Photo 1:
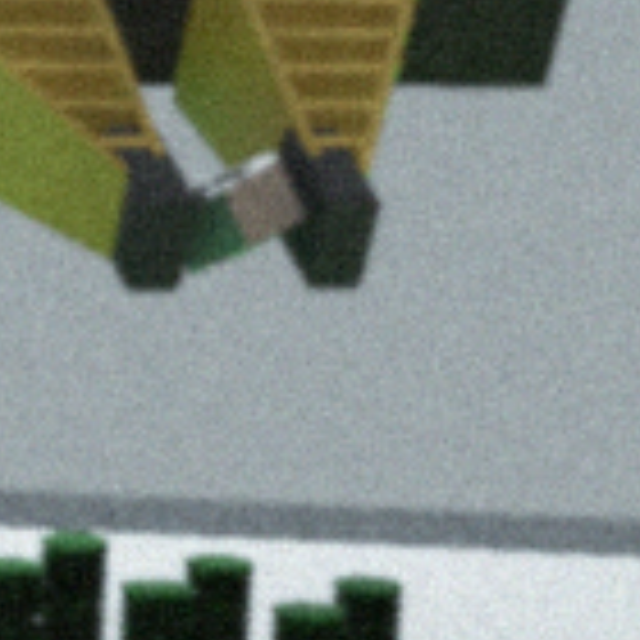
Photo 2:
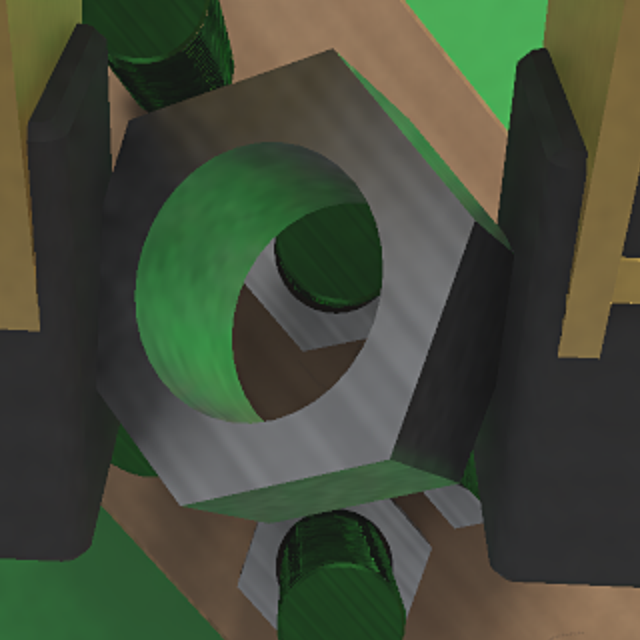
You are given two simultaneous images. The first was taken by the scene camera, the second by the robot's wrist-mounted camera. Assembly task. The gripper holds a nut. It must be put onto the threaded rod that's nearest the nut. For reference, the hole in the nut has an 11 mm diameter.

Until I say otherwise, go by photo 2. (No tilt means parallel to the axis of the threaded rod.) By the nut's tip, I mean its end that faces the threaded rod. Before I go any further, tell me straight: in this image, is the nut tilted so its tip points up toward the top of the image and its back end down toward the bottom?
No
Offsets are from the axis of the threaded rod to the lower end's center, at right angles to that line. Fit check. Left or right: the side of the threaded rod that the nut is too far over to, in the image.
Left
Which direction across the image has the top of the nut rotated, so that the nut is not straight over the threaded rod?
Left
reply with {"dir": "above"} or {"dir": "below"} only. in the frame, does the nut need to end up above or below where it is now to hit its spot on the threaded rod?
{"dir": "above"}
